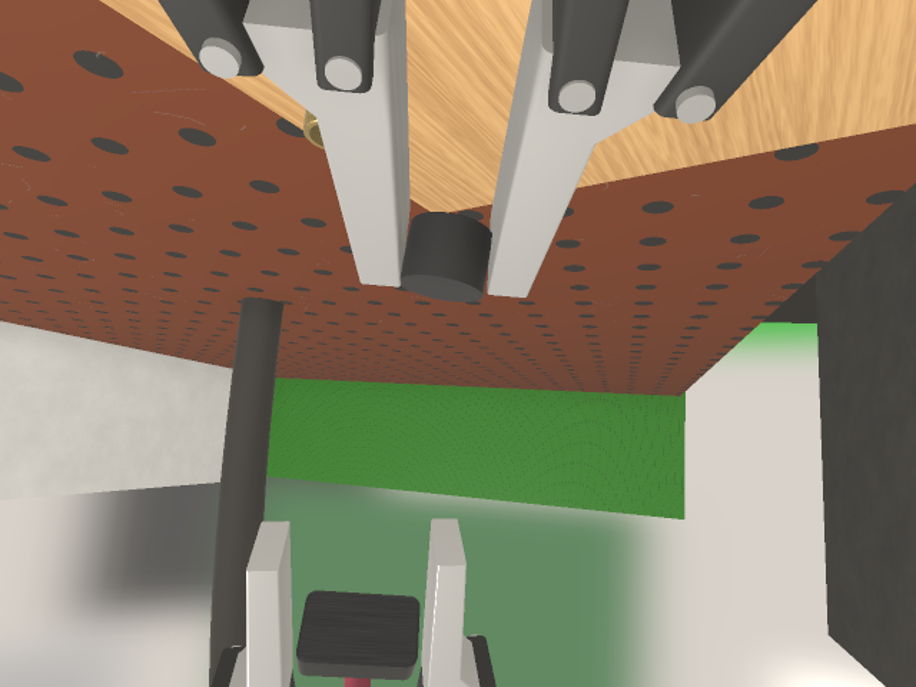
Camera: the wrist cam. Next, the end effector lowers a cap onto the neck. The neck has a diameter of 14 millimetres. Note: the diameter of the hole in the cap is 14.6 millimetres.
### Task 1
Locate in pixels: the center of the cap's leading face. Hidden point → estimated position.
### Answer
(452, 229)

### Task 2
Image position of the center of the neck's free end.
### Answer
(335, 138)

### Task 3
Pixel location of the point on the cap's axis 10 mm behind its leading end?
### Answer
(444, 272)

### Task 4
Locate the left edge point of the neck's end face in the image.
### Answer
(303, 133)

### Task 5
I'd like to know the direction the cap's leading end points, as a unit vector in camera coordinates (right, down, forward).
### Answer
[0.17, -0.97, 0.18]

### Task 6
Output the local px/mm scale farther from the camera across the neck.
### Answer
2.3

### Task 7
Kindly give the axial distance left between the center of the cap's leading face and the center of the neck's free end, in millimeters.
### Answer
17.4 mm

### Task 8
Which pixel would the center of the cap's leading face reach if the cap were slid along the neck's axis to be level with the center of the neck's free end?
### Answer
(457, 156)

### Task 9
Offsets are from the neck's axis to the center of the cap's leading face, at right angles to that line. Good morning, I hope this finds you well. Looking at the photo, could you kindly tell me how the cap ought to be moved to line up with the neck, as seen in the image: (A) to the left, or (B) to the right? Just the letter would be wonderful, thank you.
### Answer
A

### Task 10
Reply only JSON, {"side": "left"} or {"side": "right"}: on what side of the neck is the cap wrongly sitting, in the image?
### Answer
{"side": "right"}

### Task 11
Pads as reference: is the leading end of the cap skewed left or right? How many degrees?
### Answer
right, 6°

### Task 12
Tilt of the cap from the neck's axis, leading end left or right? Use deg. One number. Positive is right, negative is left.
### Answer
6

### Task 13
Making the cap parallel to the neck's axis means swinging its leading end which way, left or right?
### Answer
left
